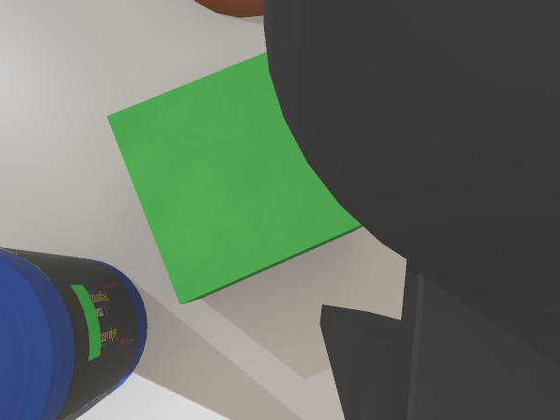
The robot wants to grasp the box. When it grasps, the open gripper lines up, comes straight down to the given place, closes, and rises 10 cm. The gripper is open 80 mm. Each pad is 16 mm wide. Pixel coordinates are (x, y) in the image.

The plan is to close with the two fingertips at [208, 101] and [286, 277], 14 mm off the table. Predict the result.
It's held firmly, and lifts cleanly.
